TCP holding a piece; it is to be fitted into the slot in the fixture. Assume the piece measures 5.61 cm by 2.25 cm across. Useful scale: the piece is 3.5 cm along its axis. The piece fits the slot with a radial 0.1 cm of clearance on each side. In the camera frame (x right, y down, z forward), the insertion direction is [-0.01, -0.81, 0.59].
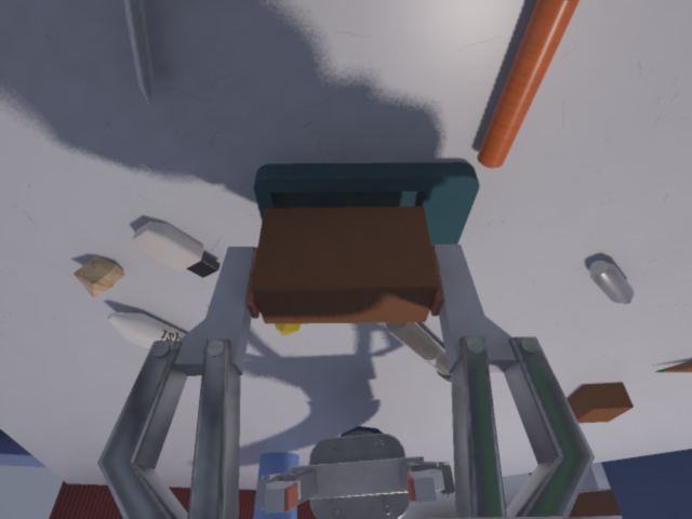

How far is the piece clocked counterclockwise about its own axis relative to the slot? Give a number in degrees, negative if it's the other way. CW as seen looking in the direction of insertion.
0
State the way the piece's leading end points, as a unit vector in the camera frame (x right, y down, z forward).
[-0.01, -0.80, 0.59]
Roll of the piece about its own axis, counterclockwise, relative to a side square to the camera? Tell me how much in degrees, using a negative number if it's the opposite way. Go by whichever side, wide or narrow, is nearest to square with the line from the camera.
0
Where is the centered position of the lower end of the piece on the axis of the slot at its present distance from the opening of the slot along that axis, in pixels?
(348,233)
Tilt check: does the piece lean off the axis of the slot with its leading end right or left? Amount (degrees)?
0°
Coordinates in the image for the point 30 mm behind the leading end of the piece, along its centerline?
(345,295)
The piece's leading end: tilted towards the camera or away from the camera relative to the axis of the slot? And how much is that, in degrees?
0°
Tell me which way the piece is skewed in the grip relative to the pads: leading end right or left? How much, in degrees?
0°
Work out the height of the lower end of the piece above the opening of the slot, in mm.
9.7 mm
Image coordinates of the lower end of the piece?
(344,227)
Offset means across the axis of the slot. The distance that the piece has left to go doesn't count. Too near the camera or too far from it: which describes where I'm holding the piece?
Too near the camera.
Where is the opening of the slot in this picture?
(348,214)
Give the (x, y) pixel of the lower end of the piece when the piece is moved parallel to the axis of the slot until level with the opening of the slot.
(344,208)
